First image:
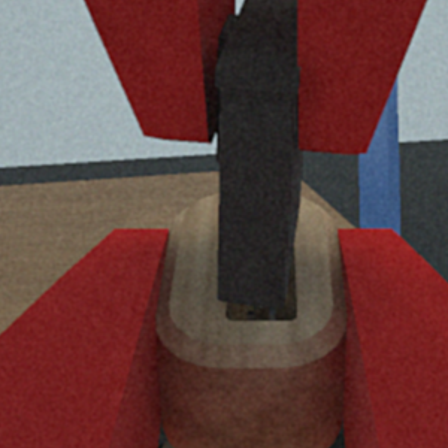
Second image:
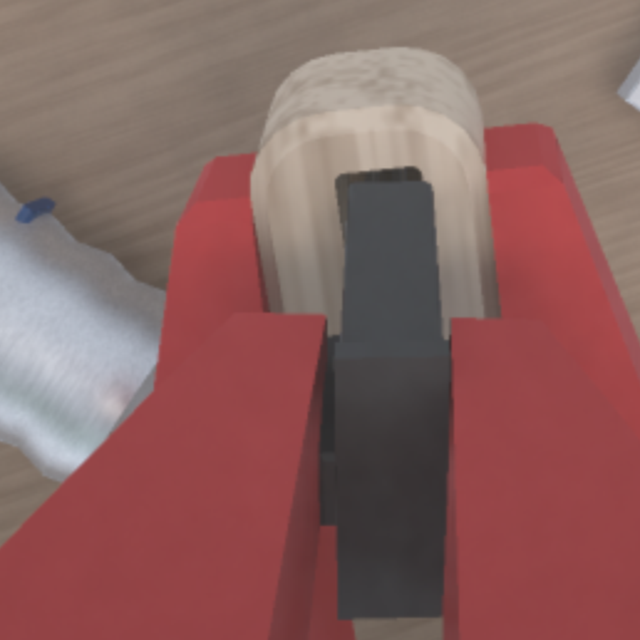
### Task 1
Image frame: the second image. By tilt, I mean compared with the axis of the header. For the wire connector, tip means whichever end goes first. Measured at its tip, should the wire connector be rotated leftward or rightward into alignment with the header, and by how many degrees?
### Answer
Rightward, 2°
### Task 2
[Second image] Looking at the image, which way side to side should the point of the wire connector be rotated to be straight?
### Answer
Right
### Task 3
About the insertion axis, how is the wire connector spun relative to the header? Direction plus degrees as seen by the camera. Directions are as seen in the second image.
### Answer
CW 7°
